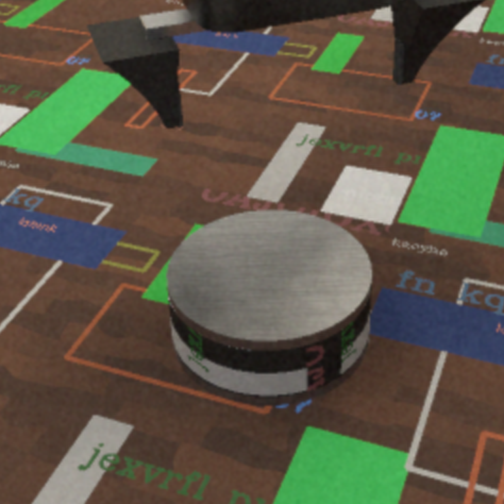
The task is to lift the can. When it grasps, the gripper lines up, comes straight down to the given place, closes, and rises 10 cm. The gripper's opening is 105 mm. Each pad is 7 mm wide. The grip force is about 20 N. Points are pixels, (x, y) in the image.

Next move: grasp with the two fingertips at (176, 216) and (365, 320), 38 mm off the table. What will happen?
The fingers miss it, and close on air.
